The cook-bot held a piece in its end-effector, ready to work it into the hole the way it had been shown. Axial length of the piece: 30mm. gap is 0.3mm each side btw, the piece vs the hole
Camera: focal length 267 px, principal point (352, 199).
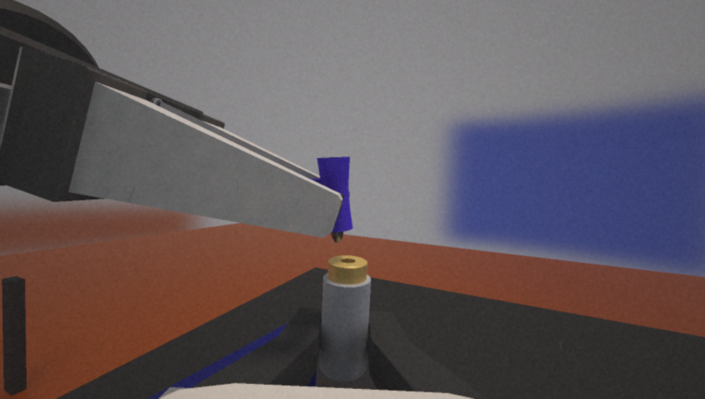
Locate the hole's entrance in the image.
(348, 260)
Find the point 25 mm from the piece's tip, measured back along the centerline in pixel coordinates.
(334, 171)
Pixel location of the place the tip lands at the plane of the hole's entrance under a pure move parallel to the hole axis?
(336, 258)
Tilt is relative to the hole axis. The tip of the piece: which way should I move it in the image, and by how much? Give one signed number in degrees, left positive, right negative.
5°
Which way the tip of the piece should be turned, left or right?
It should be turned to the left.
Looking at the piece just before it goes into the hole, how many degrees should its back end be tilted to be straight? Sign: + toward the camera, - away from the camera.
-3°
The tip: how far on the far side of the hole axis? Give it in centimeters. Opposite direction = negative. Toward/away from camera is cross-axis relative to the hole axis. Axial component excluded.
0.15
